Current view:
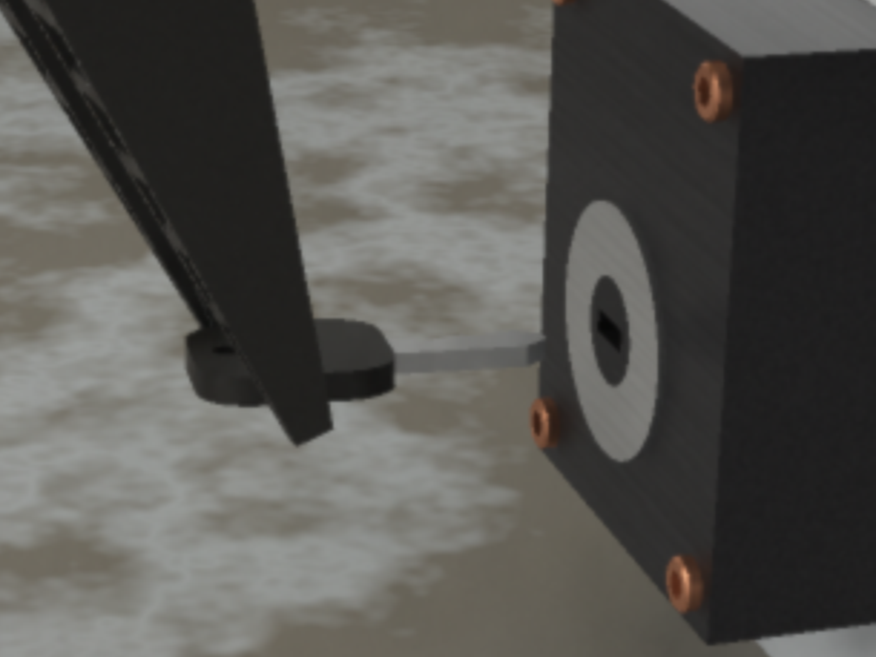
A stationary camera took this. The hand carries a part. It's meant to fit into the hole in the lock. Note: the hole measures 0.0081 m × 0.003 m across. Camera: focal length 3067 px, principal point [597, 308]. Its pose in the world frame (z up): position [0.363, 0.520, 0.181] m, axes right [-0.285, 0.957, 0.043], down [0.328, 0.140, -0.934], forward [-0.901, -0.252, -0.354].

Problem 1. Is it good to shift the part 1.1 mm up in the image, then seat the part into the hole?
Not yet. Swing the part's tail end 6.4° towards the camera, pivoting on its leading end. Twist it 6.0° clockwise, as seen from its tail end. Then make that move, and push it straight in.
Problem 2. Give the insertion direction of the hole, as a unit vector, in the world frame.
[-0.60, 0.80, 0.00]
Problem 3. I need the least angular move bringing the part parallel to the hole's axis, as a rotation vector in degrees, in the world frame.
[-1, 0, 7]
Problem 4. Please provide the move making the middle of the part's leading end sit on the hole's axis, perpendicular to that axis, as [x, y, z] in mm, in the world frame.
[0.0, 0.0, 1.2]
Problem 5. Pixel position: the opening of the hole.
[609, 331]
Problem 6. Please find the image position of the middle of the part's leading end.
[543, 346]
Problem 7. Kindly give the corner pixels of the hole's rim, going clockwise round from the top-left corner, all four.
[599, 308], [622, 331], [621, 354], [598, 330]
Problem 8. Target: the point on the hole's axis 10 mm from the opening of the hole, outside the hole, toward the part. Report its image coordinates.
[532, 338]
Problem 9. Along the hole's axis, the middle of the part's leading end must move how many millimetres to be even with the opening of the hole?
8.5 mm
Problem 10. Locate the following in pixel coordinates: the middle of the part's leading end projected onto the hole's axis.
[544, 337]
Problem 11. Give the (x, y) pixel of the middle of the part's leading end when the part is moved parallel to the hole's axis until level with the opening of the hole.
[609, 340]
